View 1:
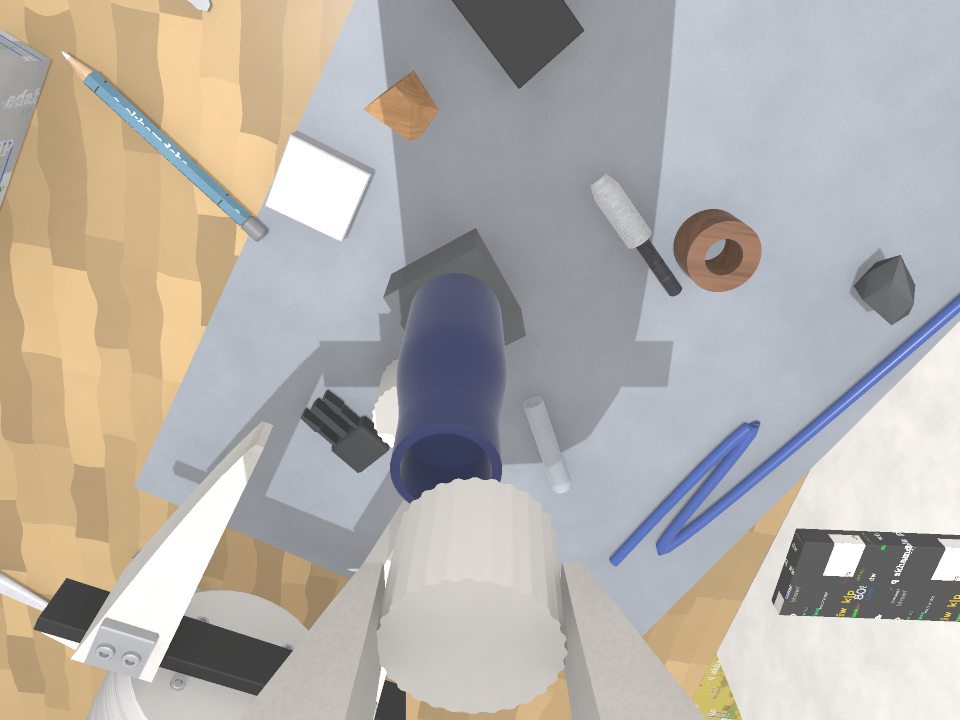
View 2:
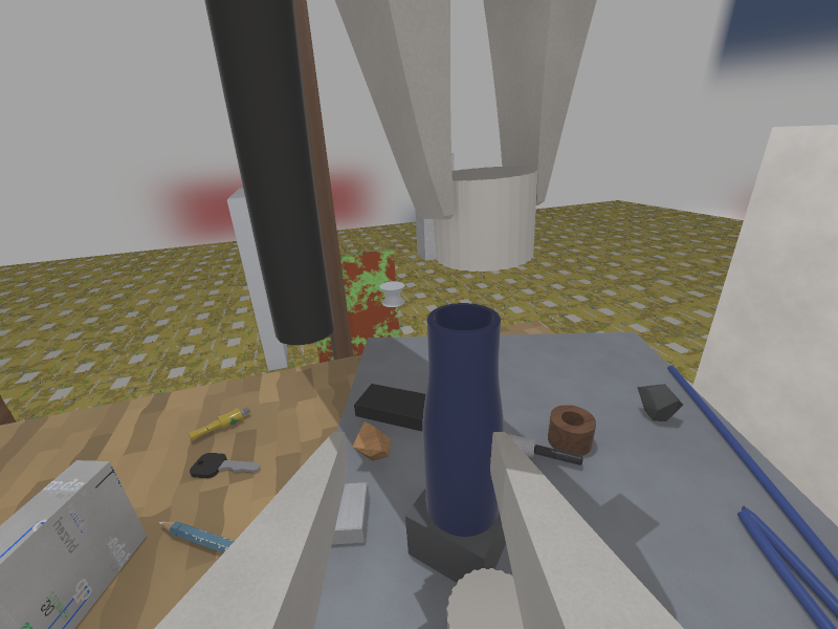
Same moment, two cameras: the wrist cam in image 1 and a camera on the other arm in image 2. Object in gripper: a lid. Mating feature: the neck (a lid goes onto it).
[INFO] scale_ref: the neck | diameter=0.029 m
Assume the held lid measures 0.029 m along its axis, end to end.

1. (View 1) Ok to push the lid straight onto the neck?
No. Swing the lid's back end 2.6 degrees to the right, pivoting on its leading end. Move the lid 0.0078 m to the left and 0.0015 m toward the viewer. Then slide it straight on.

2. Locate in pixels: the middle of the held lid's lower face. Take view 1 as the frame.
[476, 542]

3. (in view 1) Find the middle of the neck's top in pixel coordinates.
[446, 472]

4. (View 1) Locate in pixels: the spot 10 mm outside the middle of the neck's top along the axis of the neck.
[444, 496]

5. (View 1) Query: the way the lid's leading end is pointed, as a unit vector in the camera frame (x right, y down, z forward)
[0.05, -0.45, 0.89]

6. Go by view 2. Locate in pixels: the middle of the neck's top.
[463, 316]

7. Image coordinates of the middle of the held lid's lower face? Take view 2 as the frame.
[483, 255]

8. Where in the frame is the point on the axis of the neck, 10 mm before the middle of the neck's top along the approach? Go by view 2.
[463, 293]

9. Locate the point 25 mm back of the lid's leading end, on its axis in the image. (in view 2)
[483, 185]

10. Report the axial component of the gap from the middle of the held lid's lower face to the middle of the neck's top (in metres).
0.0241 m

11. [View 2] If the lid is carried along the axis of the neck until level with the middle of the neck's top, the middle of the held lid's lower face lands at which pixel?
[481, 313]

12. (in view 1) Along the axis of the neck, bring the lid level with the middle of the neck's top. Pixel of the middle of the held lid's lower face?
[476, 477]

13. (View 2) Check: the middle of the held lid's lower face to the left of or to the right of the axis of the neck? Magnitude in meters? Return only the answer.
right, 0.0073 m

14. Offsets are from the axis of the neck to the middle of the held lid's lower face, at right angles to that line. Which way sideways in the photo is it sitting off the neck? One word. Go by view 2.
right

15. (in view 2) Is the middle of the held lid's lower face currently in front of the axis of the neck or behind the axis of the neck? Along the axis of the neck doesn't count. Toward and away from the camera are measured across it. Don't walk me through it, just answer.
behind

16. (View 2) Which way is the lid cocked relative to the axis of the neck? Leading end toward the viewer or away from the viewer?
away

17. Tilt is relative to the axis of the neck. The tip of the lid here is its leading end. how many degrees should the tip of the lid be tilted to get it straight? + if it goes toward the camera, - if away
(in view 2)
+1.7°
